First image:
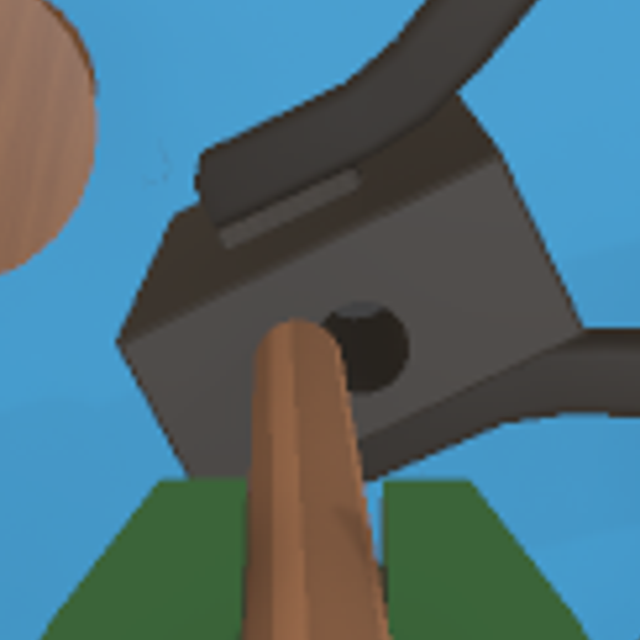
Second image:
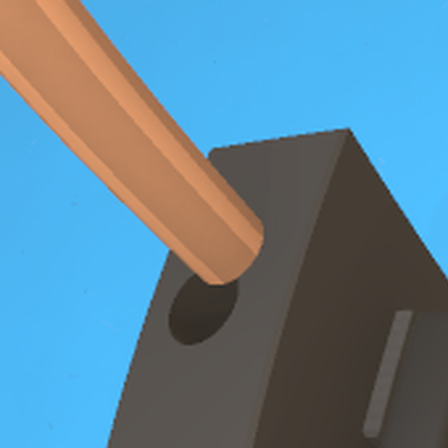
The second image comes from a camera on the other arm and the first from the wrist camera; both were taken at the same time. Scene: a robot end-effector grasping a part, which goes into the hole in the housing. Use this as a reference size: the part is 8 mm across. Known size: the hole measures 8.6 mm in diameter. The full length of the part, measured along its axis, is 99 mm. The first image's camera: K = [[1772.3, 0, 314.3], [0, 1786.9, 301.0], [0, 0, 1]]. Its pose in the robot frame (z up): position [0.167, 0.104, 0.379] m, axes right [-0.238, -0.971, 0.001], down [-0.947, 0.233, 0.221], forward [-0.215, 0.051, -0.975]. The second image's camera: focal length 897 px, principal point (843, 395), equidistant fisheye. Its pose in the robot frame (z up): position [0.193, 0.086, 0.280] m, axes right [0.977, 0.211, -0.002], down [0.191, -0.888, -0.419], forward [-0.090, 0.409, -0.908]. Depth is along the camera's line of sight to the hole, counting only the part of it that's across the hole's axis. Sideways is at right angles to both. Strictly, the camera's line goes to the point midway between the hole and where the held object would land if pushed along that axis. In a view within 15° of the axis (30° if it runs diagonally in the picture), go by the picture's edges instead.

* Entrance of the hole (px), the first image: (362, 347)
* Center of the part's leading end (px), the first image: (298, 363)
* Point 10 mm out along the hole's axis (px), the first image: (365, 376)
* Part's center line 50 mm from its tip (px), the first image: (310, 548)
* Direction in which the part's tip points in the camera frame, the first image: [-0.03, -0.20, 0.98]
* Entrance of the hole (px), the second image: (202, 303)
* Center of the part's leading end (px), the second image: (229, 248)
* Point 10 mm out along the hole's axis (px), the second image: (142, 245)
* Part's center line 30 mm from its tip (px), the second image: (42, 39)
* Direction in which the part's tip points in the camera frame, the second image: [-0.01, 0.39, 0.92]
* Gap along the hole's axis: 0 mm
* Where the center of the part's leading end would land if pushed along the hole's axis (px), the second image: (231, 249)
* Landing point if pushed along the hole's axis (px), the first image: (298, 362)
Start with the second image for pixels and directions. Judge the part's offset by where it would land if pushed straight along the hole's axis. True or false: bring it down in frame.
True
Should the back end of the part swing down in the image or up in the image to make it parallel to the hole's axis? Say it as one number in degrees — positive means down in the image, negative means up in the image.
-1
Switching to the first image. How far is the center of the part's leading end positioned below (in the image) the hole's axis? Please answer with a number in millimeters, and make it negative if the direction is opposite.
+1
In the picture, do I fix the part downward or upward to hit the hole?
Fix it upward in the picture.
